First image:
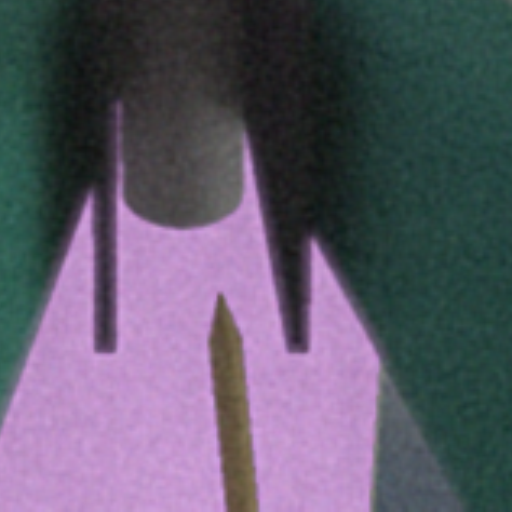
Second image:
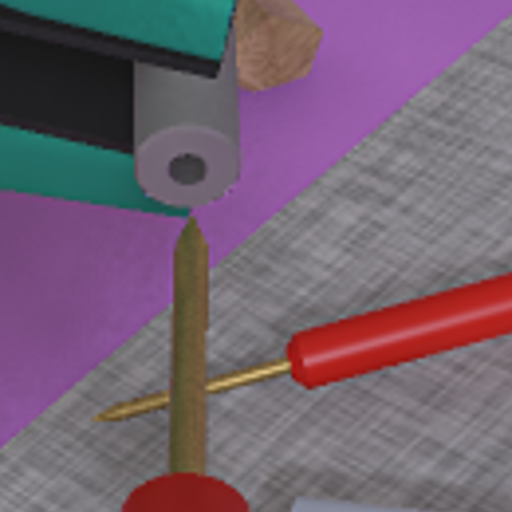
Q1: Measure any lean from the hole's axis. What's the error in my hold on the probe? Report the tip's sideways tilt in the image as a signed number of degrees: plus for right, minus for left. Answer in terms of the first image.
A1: -4.7°
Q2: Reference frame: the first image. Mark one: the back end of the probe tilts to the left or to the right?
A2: right
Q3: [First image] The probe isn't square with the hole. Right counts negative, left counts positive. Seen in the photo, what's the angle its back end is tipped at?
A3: -4.7°
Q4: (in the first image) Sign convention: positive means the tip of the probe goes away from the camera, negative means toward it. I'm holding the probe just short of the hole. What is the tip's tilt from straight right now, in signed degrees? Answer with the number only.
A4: 2.3
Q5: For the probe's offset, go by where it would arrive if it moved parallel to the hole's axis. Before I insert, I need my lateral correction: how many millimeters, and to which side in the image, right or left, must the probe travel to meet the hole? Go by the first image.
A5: 2.8 mm, left
